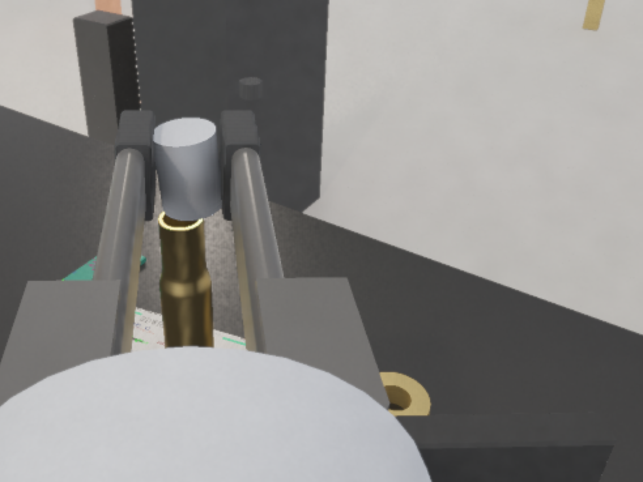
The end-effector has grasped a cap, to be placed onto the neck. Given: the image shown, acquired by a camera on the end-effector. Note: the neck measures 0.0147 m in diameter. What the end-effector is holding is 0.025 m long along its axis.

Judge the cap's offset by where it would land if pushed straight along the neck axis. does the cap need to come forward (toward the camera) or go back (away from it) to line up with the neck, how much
back, 3.5 mm
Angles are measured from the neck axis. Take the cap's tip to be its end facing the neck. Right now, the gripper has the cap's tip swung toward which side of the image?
Right
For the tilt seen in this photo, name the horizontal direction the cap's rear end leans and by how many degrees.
Left, 4°
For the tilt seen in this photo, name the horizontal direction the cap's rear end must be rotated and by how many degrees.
Right, 4°
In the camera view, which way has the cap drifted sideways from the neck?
To the right
